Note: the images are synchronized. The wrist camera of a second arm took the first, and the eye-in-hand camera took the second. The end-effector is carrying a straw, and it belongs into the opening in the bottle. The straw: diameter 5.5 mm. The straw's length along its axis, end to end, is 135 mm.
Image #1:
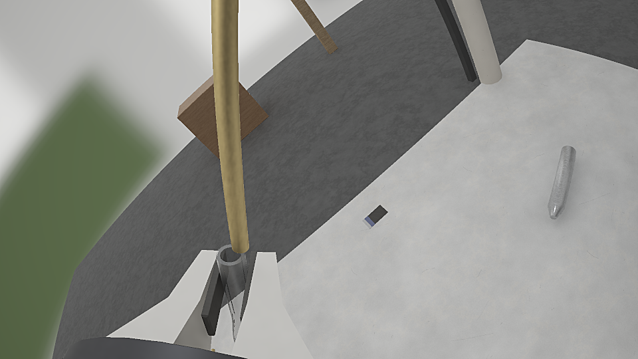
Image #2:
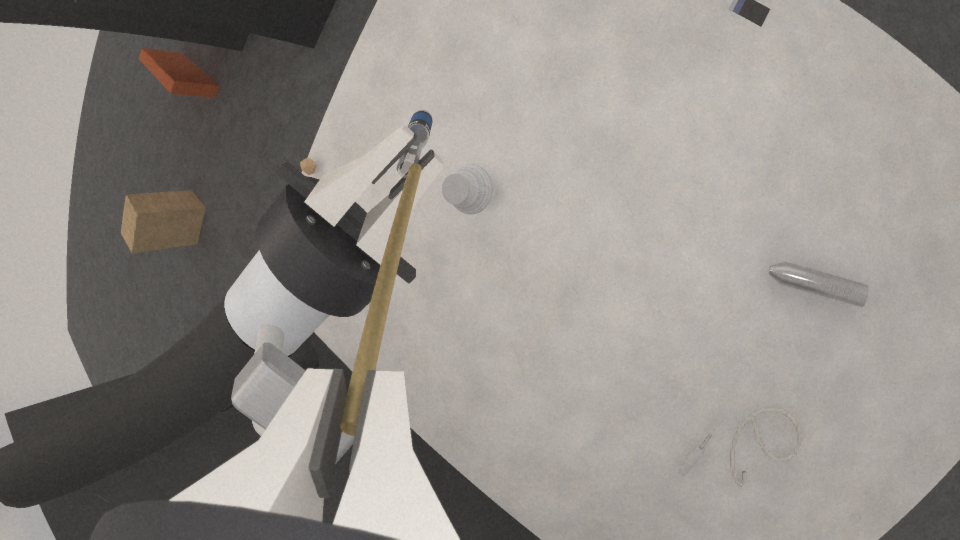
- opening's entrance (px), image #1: [230, 254]
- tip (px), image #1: [240, 246]
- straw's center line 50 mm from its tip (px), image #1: [226, 90]
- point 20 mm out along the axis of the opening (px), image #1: [221, 201]
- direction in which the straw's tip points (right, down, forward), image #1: [-0.08, 0.80, 0.59]
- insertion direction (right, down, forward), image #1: [-0.05, 0.85, 0.53]
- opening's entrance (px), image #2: [406, 168]
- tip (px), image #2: [415, 168]
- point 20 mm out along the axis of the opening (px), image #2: [401, 185]
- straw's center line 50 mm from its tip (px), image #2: [399, 227]
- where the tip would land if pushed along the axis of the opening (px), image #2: [415, 168]
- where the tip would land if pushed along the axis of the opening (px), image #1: [240, 248]

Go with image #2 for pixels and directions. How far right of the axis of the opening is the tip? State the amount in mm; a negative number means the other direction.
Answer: 3.9

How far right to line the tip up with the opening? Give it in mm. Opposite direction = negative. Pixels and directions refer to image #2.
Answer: -3.9

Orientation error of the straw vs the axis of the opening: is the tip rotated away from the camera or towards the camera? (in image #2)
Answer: towards

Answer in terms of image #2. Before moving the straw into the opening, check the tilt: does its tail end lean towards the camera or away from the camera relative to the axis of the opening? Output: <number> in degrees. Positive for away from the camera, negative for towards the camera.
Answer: 5
